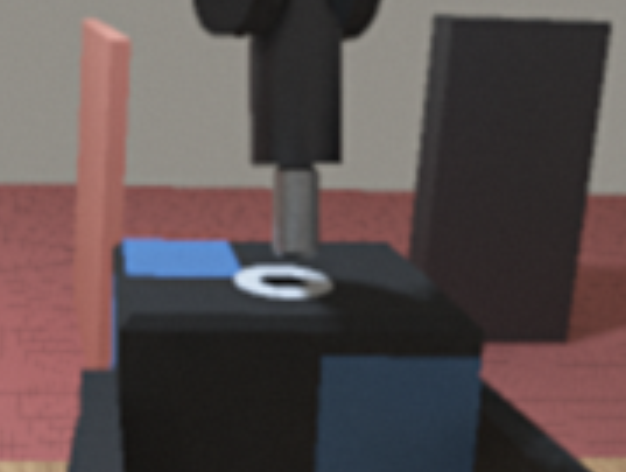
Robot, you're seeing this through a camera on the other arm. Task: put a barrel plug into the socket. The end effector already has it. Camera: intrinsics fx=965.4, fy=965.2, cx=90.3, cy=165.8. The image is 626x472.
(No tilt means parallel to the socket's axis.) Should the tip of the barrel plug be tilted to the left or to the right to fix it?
The tip should be tilted to the left.
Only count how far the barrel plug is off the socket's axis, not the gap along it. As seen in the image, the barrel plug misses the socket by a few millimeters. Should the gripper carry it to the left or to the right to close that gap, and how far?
To the left, 1.5 mm
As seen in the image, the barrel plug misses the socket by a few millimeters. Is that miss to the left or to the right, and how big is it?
To the right, 1.5 mm
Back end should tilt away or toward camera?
toward
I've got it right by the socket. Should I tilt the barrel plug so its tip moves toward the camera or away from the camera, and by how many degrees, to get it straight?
Tip away from the camera, 10°
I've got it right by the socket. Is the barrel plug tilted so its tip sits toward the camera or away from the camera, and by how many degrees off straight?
Tip toward the camera, 10°
